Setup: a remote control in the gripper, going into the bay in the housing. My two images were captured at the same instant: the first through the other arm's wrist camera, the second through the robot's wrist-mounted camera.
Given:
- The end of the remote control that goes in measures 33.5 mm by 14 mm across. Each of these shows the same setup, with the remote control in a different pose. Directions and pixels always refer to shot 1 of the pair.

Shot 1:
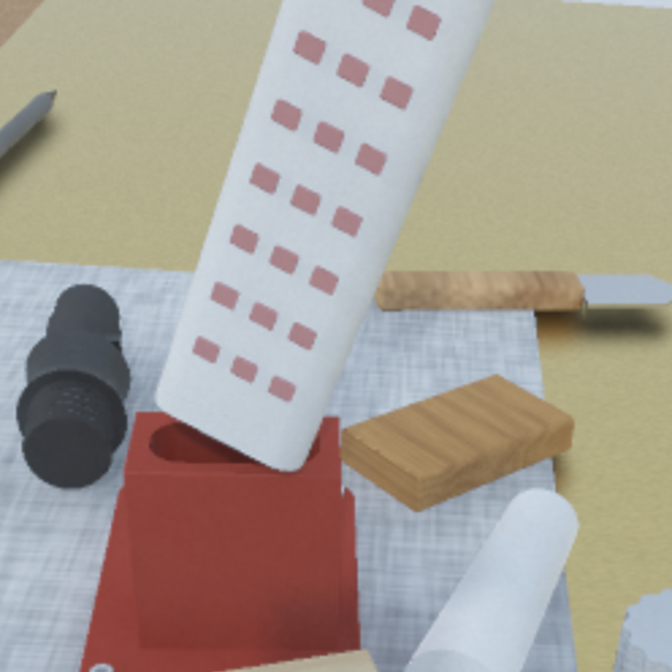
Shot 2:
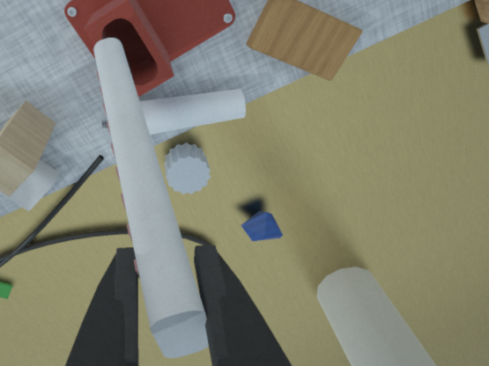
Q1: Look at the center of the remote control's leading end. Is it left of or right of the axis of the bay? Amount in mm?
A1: Left, 0.8 mm
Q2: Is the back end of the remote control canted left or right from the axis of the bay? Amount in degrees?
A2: Right, 19°
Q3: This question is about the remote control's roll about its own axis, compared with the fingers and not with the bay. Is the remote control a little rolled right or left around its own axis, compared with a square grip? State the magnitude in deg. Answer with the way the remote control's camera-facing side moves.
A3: Right, 10°
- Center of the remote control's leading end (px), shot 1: (231, 427)
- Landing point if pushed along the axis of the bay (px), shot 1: (232, 465)

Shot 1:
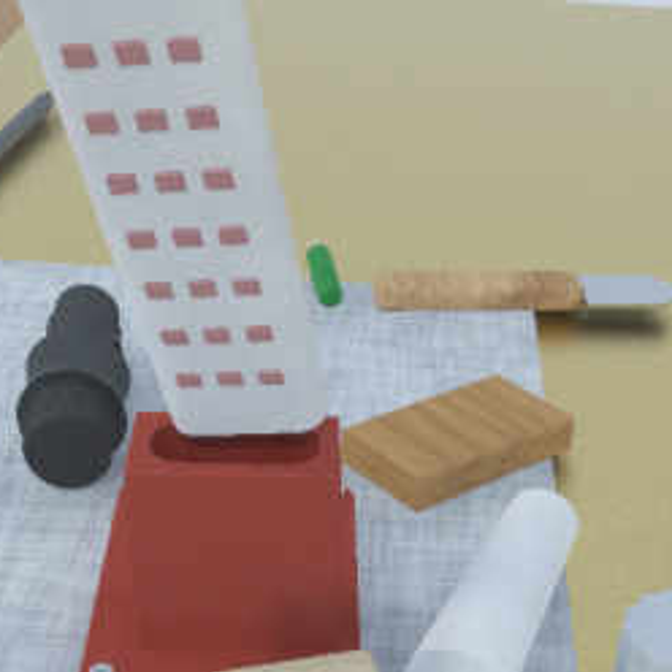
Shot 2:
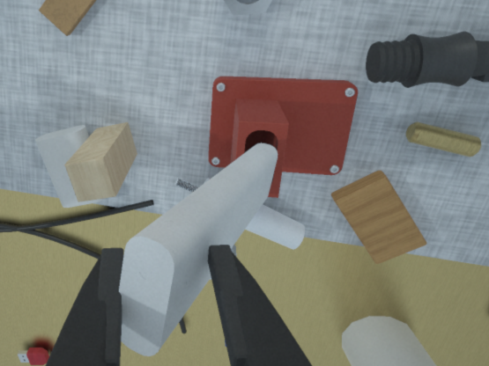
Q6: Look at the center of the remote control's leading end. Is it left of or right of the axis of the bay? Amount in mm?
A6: Right, 3.4 mm
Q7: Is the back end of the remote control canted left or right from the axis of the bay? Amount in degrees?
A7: Left, 10°
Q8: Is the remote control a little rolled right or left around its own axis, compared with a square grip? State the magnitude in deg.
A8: Left, 10°
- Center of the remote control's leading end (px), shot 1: (250, 408)
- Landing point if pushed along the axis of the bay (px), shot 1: (251, 443)

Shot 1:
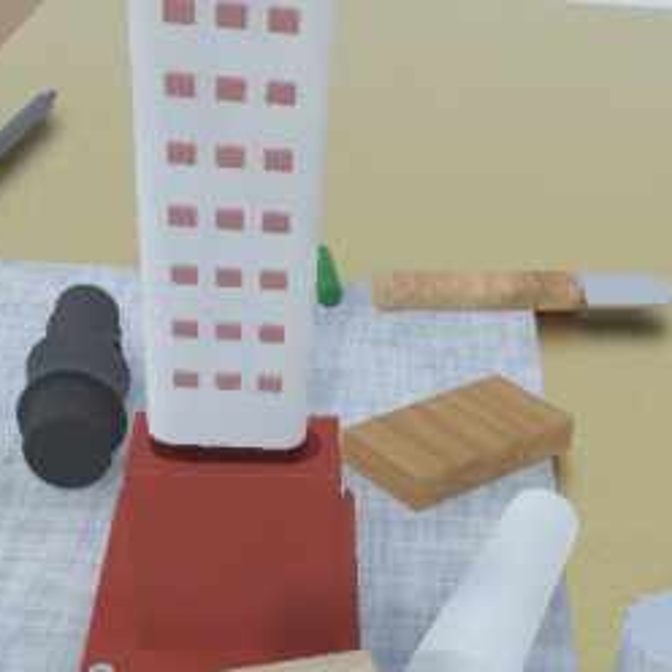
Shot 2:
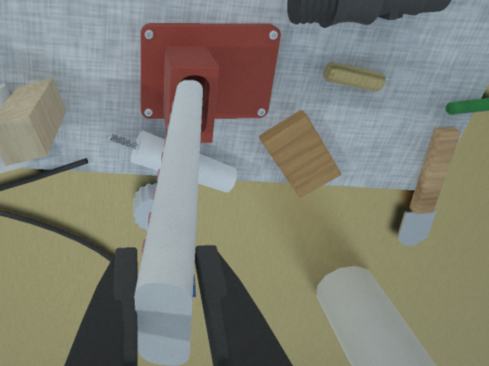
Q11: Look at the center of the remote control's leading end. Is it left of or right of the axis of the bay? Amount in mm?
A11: Left, 1.5 mm
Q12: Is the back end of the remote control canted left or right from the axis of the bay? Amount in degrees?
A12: Right, 2°
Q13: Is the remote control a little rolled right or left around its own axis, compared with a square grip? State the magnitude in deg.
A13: Right, 1°
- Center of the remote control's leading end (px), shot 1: (228, 425)
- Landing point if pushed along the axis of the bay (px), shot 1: (229, 449)

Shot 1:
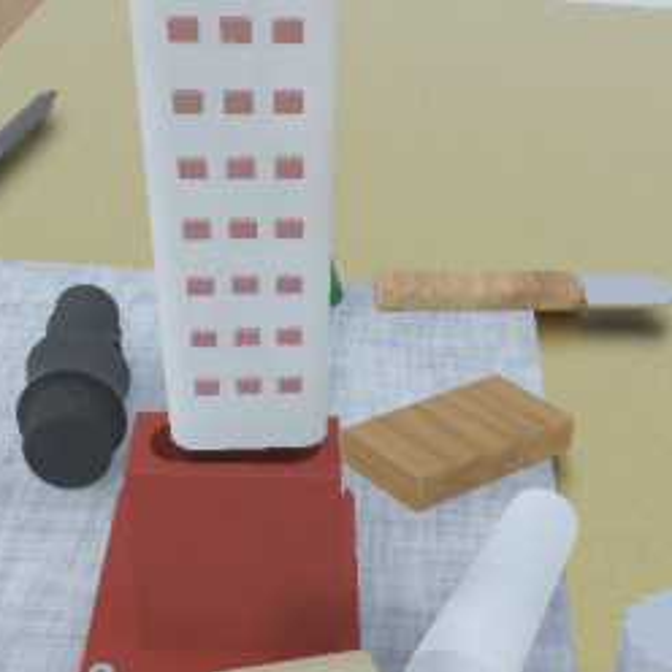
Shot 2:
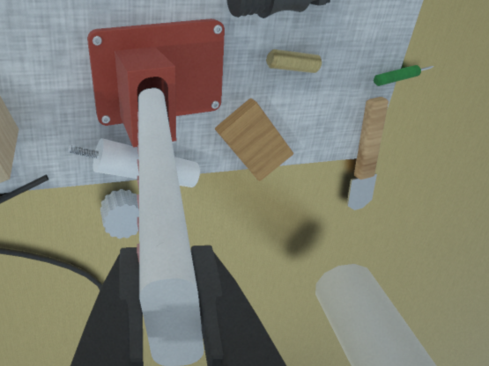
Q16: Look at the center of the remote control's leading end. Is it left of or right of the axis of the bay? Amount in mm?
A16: Right, 3.1 mm
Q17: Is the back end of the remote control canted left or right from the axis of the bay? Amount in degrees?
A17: 0°
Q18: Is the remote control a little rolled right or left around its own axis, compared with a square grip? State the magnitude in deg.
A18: Right, 7°
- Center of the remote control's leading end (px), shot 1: (249, 426)
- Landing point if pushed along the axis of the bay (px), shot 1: (249, 445)
